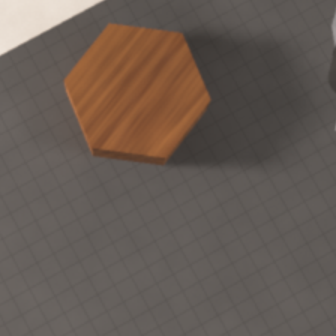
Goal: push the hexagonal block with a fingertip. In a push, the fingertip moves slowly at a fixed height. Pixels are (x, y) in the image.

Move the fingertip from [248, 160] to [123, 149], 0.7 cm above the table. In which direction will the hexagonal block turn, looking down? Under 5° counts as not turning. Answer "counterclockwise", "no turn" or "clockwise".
clockwise
